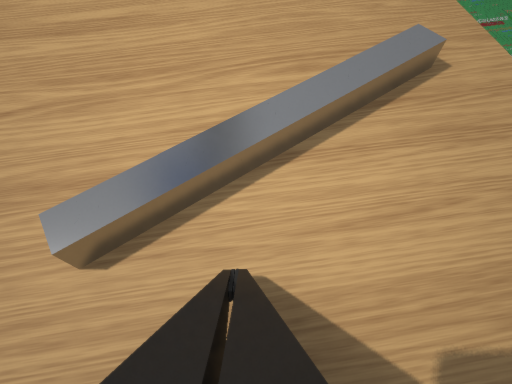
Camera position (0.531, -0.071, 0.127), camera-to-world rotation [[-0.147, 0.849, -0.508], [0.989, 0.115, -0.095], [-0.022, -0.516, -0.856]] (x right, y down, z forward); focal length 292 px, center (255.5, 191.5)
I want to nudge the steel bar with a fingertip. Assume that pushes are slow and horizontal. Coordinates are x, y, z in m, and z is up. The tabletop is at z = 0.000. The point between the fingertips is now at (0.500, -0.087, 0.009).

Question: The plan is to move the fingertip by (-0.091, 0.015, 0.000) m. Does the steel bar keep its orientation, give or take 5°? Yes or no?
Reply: Yes
